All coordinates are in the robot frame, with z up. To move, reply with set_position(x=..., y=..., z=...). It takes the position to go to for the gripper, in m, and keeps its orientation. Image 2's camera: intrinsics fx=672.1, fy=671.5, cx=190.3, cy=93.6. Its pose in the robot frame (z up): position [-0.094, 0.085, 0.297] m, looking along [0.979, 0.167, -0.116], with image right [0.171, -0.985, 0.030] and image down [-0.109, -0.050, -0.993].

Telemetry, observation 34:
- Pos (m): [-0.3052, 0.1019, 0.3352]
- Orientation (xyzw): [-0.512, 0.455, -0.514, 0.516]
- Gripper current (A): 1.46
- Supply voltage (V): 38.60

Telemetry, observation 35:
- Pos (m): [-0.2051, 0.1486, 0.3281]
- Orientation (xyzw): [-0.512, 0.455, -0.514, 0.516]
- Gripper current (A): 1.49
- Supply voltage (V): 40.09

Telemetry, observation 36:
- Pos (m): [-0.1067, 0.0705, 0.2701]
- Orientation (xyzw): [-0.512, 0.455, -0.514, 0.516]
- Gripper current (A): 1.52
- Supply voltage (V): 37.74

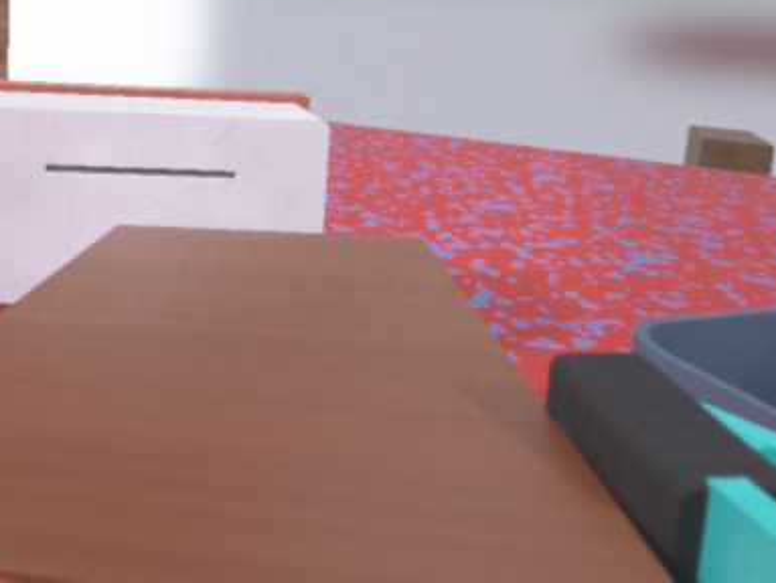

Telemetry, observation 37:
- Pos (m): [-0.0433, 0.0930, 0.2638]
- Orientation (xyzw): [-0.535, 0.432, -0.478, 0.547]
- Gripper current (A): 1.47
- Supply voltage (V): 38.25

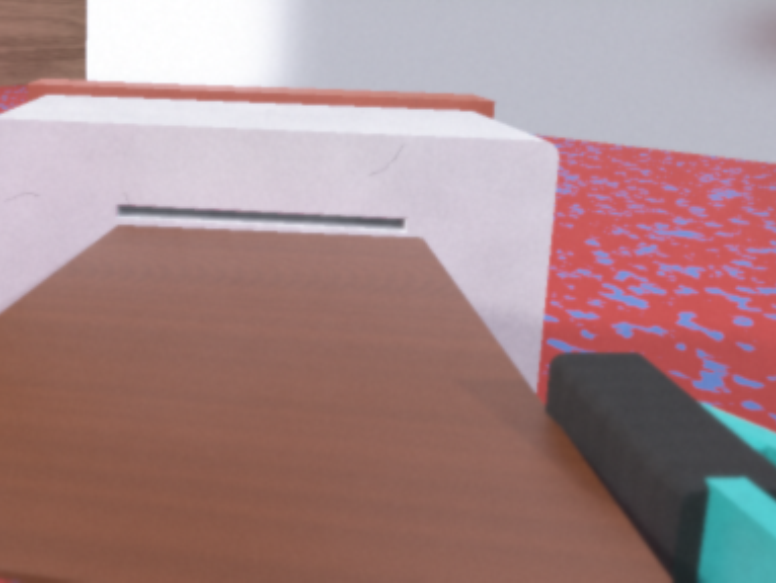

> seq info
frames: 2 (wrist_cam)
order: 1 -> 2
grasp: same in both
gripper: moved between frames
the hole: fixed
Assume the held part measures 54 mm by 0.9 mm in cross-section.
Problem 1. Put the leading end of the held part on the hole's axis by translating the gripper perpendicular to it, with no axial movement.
set_position(x=-0.0434, y=0.0935, z=0.2636)
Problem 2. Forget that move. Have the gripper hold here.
set_position(x=-0.0433, y=0.0930, z=0.2638)
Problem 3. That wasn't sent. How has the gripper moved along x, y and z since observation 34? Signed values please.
[0.2619, -0.0089, -0.0714]
